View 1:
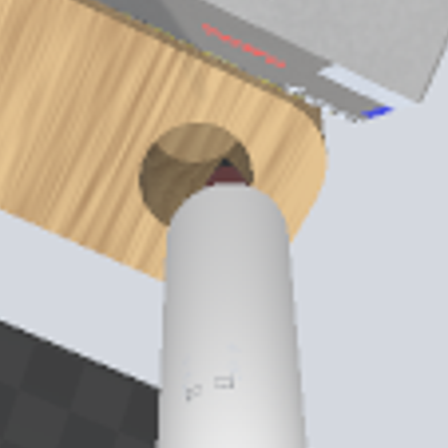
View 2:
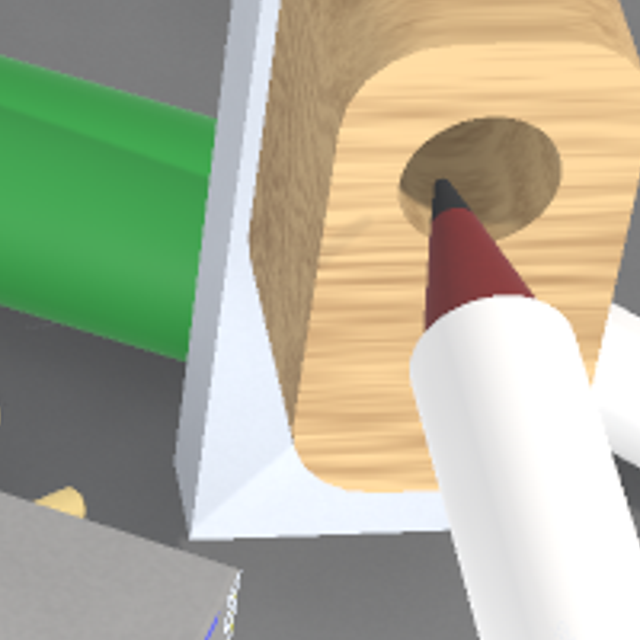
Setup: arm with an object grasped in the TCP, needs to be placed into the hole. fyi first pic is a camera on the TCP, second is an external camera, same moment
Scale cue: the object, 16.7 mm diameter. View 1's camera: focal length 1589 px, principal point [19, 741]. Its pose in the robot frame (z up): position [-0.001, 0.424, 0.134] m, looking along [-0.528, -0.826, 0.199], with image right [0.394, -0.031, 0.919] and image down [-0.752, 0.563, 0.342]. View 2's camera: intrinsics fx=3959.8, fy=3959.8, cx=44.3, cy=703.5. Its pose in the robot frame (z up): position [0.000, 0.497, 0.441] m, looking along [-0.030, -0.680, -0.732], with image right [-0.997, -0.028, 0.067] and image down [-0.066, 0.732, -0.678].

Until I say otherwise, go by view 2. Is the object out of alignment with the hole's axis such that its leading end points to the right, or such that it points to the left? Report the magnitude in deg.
left, 0.1 degrees
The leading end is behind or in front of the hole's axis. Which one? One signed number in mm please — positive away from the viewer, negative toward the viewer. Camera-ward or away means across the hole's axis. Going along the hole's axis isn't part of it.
-4.0
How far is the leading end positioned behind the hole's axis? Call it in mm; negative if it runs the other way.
-4.0
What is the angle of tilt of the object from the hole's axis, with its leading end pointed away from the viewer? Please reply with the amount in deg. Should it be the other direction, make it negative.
0.1
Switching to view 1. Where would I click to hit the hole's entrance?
[195, 179]
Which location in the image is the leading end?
[225, 164]
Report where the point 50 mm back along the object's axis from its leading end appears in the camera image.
[228, 322]
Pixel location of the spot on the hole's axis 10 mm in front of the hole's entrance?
[195, 206]
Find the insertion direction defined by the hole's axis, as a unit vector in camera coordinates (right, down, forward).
[0.09, -0.67, 0.74]
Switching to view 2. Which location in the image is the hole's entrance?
[480, 182]
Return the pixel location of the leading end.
[441, 184]
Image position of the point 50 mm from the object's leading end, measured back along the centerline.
[540, 523]
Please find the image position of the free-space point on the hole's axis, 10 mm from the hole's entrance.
[498, 244]
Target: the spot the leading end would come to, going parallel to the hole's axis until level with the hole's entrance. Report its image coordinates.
[436, 165]
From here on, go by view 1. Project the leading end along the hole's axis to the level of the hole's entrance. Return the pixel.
[225, 156]
